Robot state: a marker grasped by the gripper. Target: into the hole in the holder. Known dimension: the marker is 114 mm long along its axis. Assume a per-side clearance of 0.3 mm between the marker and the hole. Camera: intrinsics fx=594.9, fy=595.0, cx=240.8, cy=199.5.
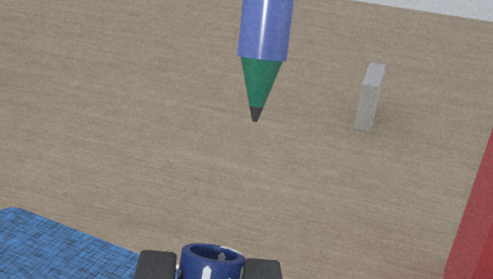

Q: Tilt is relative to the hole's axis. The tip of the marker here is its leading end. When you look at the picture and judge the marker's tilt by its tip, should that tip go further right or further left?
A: The tip should go further left.
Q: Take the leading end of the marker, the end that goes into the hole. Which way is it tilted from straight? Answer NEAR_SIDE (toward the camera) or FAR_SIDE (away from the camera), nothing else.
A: FAR_SIDE
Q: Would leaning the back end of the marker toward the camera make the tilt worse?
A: Yes
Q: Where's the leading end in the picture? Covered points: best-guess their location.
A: (254, 121)
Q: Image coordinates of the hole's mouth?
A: (214, 252)
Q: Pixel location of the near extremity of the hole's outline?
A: (212, 259)
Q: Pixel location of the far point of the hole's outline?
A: (215, 246)
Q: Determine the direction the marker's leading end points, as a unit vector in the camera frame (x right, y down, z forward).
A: [-0.11, 0.96, 0.26]
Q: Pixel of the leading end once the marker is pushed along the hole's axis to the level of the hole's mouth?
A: (230, 255)
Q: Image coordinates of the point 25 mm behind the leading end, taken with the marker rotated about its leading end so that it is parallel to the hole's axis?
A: (271, 26)
